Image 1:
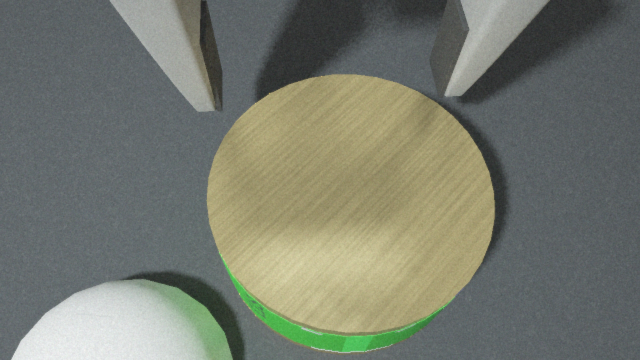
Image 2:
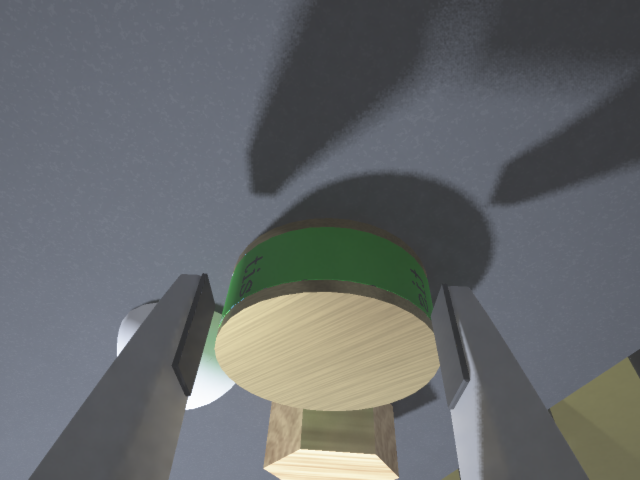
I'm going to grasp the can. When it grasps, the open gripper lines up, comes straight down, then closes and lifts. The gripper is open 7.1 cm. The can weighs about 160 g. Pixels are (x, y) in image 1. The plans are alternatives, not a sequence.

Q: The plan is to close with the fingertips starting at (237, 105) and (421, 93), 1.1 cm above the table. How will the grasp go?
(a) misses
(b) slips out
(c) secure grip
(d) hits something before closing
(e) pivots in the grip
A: b

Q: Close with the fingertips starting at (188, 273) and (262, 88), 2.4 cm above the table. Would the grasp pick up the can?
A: No
